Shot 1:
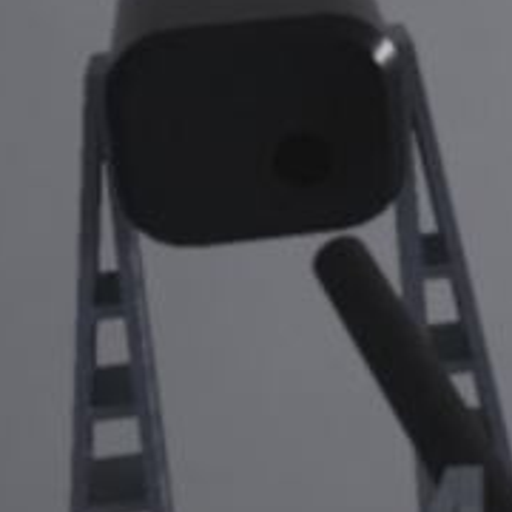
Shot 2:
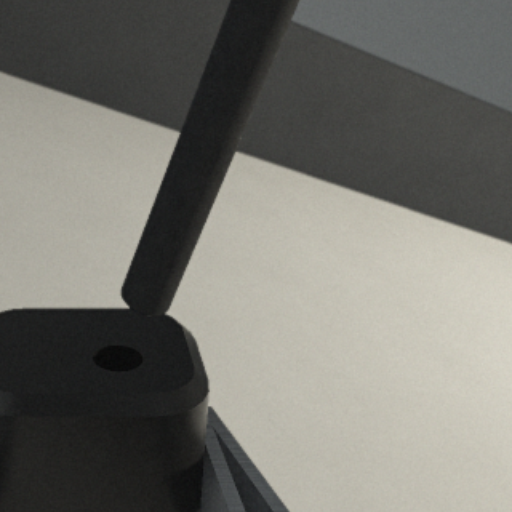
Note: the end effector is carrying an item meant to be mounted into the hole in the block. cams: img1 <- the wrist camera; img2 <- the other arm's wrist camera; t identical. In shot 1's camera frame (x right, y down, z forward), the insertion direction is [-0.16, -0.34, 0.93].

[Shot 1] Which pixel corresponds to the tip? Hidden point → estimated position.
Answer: [338, 256]
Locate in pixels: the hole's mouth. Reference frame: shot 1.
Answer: [303, 159]
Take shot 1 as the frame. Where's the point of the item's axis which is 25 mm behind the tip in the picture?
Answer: [448, 439]
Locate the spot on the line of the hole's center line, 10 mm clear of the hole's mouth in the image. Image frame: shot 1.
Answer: [310, 203]
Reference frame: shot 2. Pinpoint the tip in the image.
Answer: [144, 301]
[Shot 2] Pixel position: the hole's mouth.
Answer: [117, 358]
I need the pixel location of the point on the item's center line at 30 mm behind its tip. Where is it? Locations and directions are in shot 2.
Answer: [249, 38]
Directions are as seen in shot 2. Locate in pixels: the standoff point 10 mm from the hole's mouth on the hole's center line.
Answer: [120, 279]
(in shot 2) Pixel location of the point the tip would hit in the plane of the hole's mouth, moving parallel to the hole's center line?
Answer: [140, 384]
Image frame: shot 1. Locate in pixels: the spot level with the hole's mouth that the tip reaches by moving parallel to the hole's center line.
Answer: [328, 209]
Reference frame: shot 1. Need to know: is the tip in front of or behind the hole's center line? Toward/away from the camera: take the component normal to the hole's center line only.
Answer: Behind
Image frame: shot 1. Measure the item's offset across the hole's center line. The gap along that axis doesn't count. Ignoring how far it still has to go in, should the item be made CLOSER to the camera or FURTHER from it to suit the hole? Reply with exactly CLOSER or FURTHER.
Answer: CLOSER
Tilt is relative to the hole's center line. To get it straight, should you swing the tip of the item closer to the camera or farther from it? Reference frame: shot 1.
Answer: farther
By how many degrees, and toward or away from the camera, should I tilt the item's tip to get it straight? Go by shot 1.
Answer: 13 degrees, away from the camera.
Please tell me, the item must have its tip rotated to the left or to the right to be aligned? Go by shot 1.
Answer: To the right.
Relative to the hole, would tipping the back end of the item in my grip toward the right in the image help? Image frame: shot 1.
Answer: No
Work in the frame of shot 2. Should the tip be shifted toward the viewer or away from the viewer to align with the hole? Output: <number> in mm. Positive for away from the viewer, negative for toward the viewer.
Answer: 5
